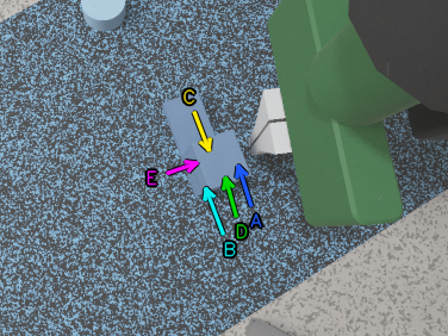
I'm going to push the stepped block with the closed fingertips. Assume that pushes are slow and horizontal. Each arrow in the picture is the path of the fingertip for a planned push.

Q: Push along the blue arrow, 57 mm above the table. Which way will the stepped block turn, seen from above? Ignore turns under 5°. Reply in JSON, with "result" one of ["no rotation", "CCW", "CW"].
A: {"result": "CCW"}
